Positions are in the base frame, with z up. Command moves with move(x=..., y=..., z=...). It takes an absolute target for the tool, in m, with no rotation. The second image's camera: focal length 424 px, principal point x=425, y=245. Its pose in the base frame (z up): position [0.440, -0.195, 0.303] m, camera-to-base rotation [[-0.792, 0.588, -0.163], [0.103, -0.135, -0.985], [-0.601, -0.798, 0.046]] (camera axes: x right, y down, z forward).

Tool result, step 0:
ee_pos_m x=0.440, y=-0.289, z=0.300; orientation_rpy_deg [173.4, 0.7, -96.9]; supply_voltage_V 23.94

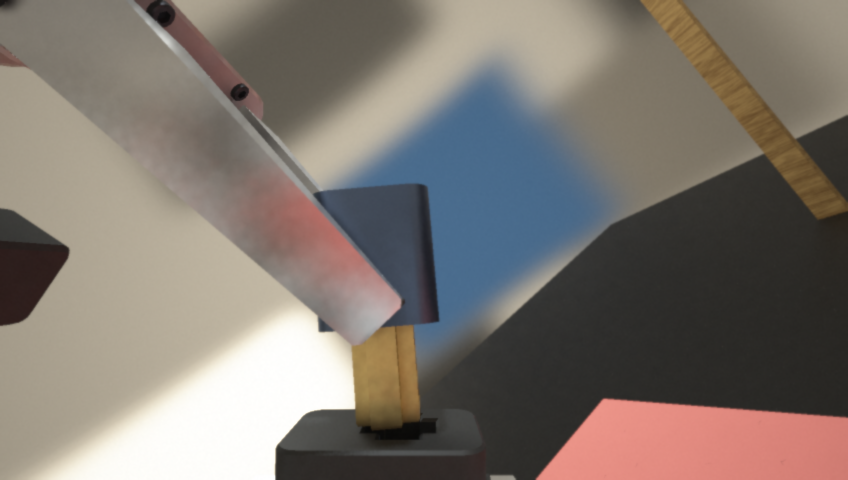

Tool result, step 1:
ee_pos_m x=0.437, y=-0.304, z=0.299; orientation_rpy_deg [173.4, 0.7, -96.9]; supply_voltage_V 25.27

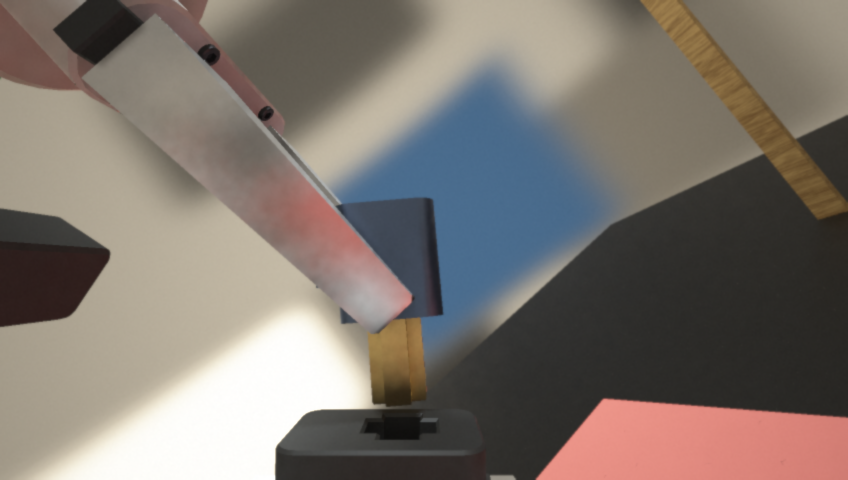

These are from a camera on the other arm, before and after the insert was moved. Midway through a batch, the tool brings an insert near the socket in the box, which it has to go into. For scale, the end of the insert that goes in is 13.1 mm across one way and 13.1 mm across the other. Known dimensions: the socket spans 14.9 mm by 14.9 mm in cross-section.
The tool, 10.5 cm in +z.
move(x=0.437, y=-0.304, z=0.404)
